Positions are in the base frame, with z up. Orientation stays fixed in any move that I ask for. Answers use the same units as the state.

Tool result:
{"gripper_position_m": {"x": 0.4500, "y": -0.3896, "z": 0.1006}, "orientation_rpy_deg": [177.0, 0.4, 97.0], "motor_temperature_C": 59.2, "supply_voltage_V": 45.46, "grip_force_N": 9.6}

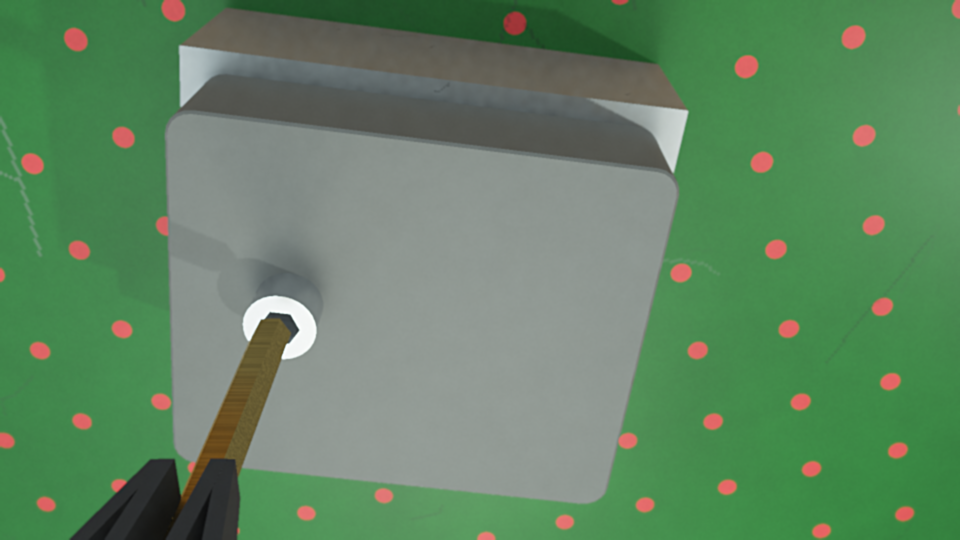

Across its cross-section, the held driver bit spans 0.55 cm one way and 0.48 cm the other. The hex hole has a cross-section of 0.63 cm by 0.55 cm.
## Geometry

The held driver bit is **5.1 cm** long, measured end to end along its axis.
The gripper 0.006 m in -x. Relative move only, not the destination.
{"x": -0.0060, "y": 0.0000, "z": 0.0000}

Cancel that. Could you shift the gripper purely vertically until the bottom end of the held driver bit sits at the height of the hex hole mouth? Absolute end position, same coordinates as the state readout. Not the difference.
{"x": 0.4500, "y": -0.3896, "z": 0.0942}
